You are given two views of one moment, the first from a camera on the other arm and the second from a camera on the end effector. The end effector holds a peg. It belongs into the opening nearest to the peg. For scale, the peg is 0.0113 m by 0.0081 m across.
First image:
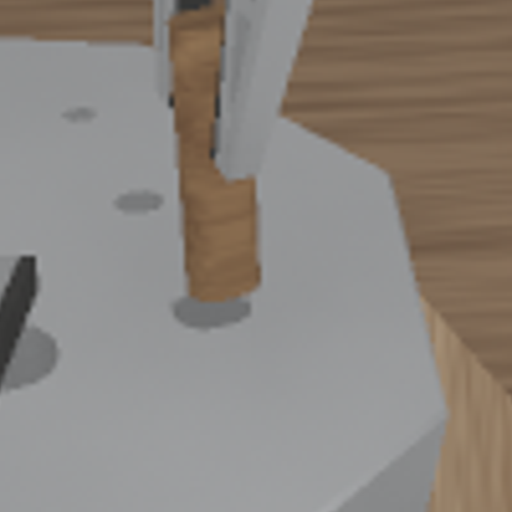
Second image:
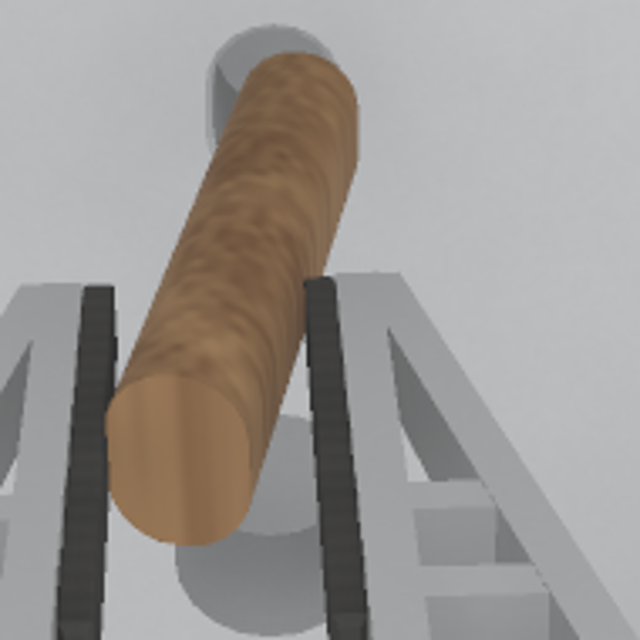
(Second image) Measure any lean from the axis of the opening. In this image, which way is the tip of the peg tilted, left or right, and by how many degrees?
Right, 10 degrees
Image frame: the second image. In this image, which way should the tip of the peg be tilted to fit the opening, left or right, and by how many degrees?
Left, 10 degrees
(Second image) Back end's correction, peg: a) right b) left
a
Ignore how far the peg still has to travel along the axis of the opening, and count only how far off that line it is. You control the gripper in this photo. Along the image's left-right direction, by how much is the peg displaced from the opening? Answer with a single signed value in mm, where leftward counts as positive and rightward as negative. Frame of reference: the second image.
-2 mm
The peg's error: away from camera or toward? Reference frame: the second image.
Toward the camera.
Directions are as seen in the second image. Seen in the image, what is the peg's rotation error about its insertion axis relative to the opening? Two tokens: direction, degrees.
anticlockwise 2
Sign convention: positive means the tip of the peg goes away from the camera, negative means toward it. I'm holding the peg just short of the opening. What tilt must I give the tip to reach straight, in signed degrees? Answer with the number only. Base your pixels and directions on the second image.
3
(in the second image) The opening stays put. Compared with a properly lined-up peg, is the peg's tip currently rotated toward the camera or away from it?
The tip is rotated 3° toward the camera.
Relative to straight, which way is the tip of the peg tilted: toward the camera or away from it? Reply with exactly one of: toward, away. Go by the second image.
toward
